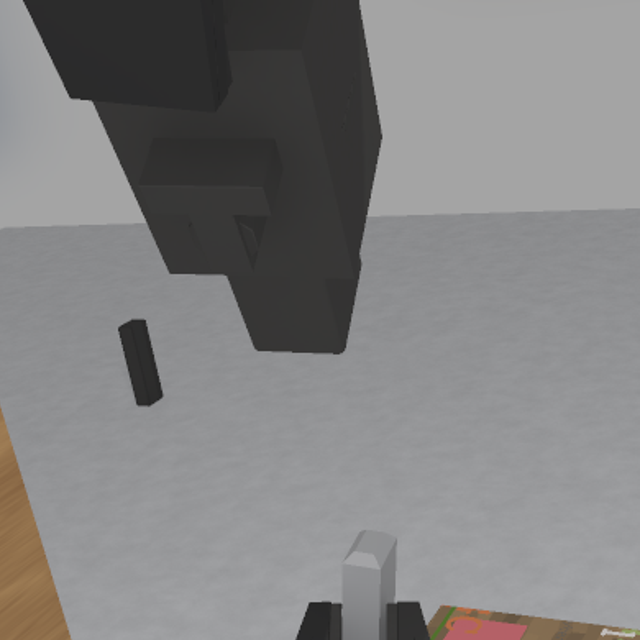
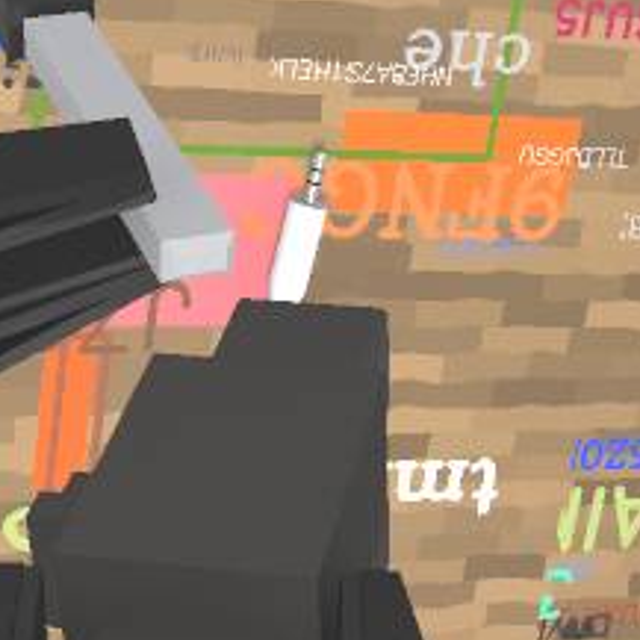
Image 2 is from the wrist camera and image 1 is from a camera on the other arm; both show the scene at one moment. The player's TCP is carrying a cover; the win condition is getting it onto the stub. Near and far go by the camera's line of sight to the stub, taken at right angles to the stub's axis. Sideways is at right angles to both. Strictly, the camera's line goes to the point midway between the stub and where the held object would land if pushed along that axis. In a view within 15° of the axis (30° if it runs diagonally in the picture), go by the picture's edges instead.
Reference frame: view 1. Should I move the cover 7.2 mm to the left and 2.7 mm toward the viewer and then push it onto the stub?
No. That move goes the wrong way. Swing the cover's back end 9° to the right and 31° away from the viewer, pivoting on its leading end. Turn it 5° clockwise, as seen from its back end. Shift the cover 7.2 mm to the right and 2.7 mm toward the viewer. Then guide it straight on.
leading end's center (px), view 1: x=309, y=306
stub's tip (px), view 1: x=370, y=541
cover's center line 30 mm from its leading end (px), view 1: x=245, y=90
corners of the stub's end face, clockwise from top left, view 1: x=366, y=529, x=385, y=532, x=373, y=554, x=354, y=551
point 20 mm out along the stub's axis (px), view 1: x=373, y=389
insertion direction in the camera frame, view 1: [-0.03, 0.88, 0.48]
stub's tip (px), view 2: x=201, y=262
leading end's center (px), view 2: x=314, y=352
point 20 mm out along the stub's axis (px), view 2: x=270, y=371
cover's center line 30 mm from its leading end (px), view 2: x=232, y=565
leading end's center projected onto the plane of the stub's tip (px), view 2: x=207, y=194
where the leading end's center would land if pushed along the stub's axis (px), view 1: x=311, y=530
